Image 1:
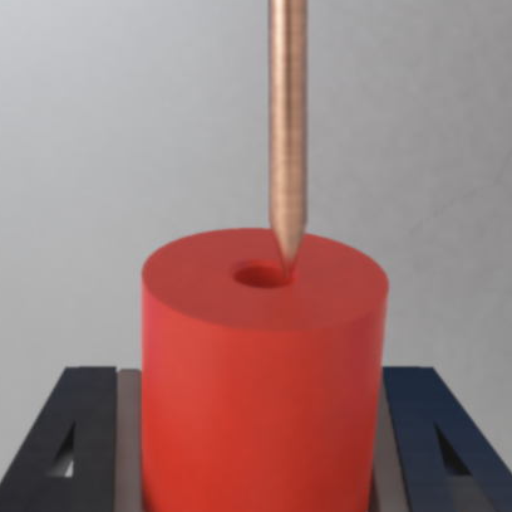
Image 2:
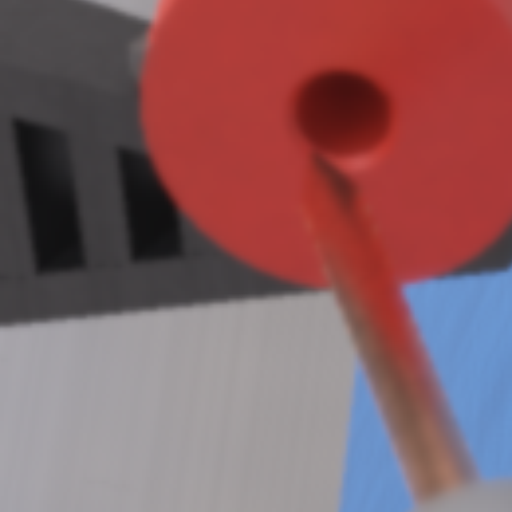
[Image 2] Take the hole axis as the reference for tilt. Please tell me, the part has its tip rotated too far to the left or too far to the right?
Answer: Too far to the left.
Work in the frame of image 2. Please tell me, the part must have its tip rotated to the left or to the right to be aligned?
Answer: To the right.
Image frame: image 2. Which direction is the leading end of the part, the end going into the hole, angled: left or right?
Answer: left
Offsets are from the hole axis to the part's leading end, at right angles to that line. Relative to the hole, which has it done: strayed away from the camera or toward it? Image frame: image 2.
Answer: away
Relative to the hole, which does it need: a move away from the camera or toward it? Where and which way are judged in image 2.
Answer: toward
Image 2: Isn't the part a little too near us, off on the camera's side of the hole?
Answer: No
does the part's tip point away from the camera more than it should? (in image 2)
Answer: yes
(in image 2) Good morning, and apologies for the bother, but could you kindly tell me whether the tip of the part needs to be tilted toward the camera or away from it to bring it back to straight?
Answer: Toward
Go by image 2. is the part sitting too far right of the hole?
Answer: no
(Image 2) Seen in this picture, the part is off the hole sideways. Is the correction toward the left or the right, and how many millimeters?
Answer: Toward the right, 1 mm
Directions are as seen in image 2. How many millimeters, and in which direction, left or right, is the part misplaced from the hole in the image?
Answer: 1 mm, left
